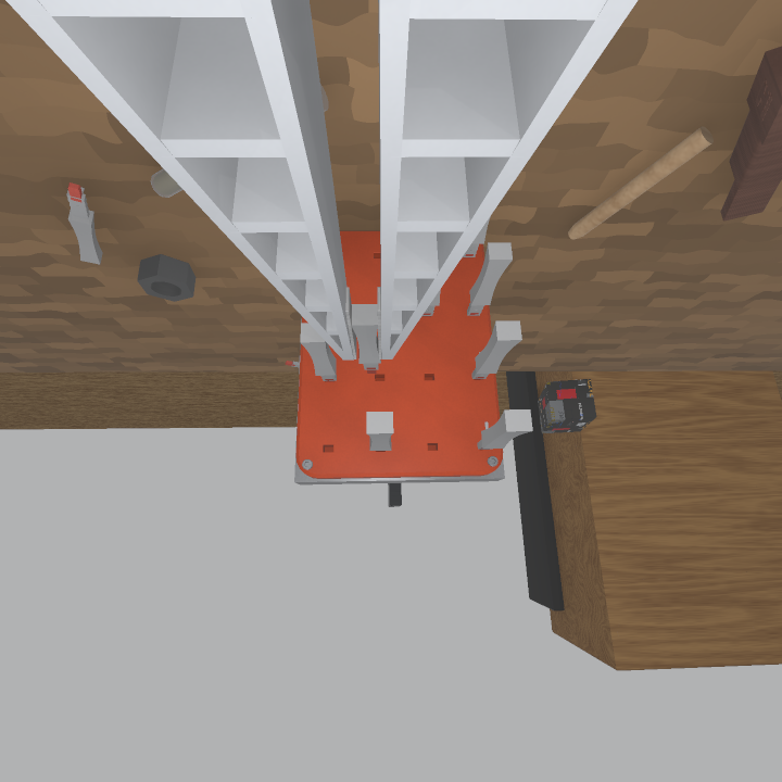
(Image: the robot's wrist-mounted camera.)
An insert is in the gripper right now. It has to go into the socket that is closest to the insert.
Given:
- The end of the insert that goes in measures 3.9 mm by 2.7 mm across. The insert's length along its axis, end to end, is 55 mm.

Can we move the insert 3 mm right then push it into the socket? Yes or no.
Yes. It's already straight, so go ahead.

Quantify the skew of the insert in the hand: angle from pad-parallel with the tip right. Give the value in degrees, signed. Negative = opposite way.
1

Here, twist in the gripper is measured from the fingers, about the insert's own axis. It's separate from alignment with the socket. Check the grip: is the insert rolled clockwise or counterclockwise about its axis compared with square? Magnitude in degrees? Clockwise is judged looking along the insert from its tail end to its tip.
Unclear from this view: probably between 15 degrees clockwise and 16 degrees counterclockwise. A closer look or another angle would help.

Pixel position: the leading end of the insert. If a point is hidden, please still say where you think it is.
x=371, y=371

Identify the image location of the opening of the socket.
x=379, y=377

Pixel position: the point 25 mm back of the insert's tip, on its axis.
x=369, y=349

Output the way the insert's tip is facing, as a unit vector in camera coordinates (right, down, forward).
[0.00, 0.28, 0.96]

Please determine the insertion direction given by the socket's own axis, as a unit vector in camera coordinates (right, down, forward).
[-0.02, 0.29, 0.96]

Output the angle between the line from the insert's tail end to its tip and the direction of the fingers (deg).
1

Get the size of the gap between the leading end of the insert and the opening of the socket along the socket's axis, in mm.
9

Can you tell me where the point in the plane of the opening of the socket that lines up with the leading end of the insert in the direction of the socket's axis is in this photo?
x=372, y=377
